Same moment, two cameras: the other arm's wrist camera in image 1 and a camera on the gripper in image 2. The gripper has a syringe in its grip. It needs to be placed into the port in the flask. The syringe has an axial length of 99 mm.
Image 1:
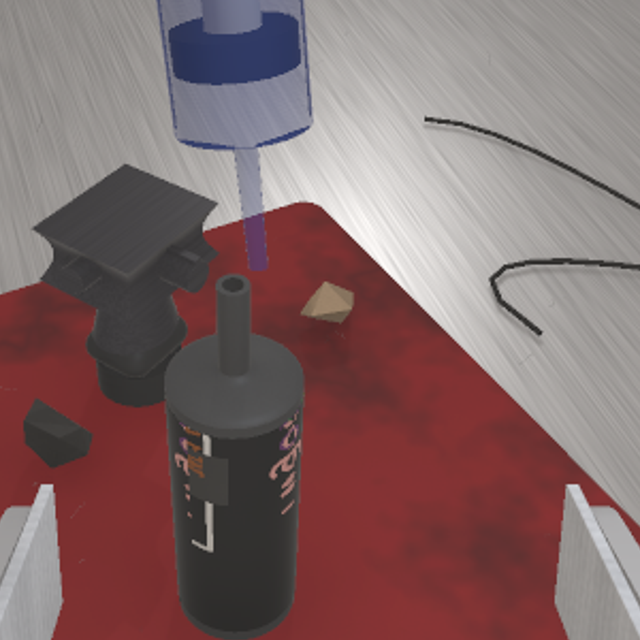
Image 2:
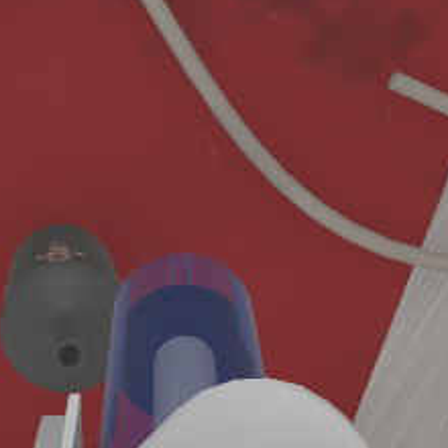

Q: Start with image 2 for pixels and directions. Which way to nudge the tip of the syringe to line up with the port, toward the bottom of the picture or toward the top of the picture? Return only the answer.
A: down
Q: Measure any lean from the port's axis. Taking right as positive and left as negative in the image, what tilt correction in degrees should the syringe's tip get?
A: -6.0°
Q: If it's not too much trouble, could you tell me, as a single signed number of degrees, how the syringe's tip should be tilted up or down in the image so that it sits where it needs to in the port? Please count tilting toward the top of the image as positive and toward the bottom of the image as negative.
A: -13.1°
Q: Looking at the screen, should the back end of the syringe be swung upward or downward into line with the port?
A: upward
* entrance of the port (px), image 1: (233, 284)
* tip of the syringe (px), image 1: (258, 267)
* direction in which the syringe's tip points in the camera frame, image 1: [0.09, 0.88, 0.47]
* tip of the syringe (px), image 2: (180, 260)
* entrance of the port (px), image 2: (69, 355)
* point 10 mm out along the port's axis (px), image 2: (70, 367)
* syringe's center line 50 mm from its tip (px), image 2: (185, 395)
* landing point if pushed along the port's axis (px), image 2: (163, 239)
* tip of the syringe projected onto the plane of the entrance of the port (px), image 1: (257, 388)
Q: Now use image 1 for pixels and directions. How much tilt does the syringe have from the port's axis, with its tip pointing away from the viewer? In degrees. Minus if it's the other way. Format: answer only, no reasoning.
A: -13.3
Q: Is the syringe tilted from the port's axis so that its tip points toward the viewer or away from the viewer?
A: toward
